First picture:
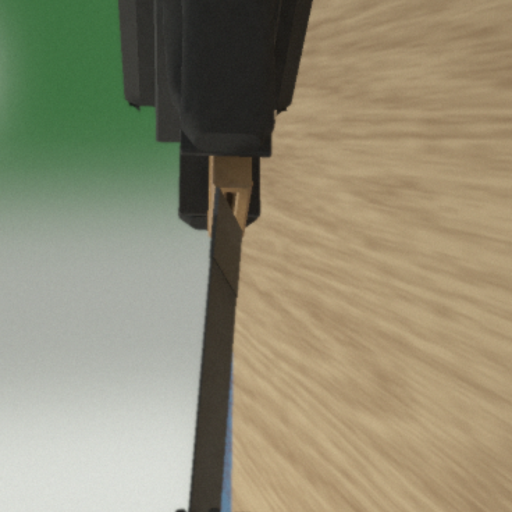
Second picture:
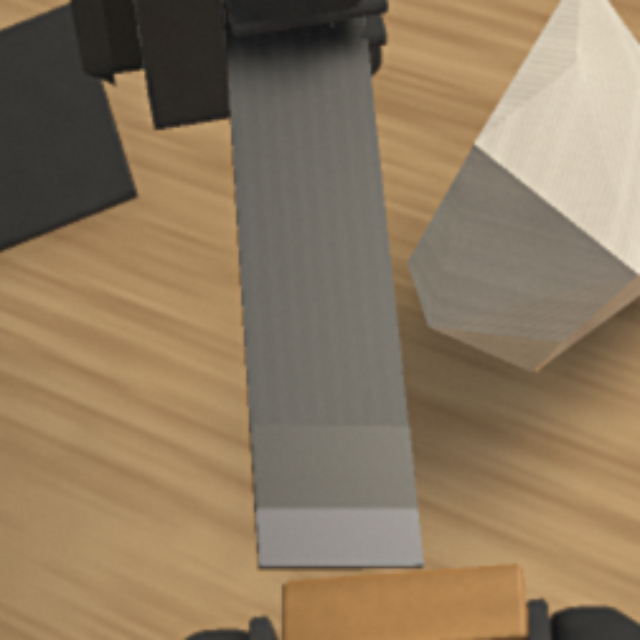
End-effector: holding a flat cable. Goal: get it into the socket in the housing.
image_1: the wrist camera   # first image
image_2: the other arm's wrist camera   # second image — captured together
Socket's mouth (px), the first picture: (229, 214)
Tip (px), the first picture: (229, 210)
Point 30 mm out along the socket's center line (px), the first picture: (228, 429)
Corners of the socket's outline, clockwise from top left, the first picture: (226, 193), (236, 193), (231, 234), (221, 233)
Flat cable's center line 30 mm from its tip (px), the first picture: (211, 427)
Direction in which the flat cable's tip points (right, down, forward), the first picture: [0.08, -0.92, 0.38]
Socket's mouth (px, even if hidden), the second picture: (405, 585)
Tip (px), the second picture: (342, 567)
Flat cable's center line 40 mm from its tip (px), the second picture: (299, 62)
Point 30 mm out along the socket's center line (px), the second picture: (392, 202)
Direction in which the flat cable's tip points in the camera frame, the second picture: [0.11, 0.88, -0.47]
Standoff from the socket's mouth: 1.5 mm
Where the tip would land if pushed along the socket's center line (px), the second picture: (342, 588)
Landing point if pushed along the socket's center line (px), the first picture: (229, 199)

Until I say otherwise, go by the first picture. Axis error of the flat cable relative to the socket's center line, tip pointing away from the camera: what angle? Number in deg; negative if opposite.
4

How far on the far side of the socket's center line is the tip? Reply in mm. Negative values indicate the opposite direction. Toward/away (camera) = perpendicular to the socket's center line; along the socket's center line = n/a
-4.1

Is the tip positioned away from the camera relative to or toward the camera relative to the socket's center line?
Toward

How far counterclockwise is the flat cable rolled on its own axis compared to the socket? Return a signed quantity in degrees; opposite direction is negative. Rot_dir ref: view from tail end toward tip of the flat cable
19

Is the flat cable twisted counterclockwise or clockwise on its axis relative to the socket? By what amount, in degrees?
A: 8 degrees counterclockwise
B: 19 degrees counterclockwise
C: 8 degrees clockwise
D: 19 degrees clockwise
B

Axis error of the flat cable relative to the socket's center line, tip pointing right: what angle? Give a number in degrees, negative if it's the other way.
4
